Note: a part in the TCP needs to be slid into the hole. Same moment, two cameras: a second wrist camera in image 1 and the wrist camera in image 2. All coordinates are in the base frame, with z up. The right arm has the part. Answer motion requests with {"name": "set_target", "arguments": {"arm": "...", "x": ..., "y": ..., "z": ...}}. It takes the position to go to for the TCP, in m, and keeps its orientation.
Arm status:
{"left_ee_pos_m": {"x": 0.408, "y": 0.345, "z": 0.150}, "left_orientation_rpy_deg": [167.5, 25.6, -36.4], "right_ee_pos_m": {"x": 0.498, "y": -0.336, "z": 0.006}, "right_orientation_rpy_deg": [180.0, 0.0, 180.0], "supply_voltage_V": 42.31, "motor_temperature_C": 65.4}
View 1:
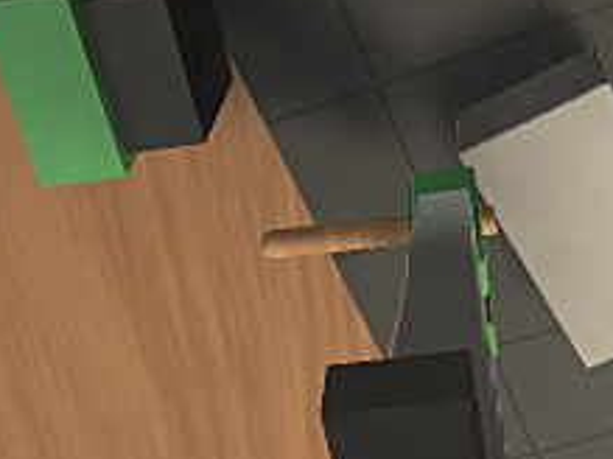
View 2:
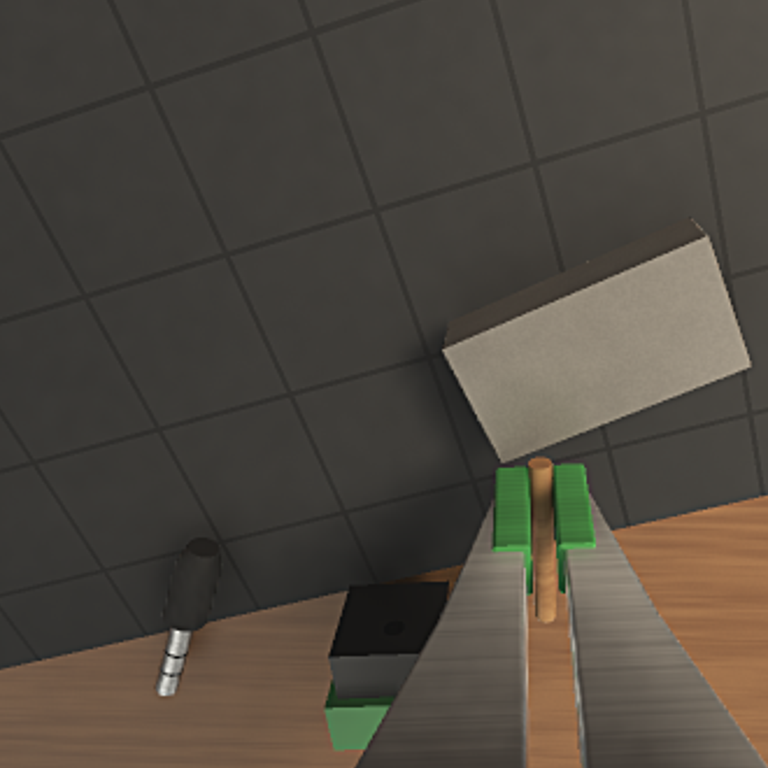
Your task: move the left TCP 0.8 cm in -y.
{"name": "set_target", "arguments": {"arm": "left", "x": 0.408, "y": 0.337, "z": 0.150}}
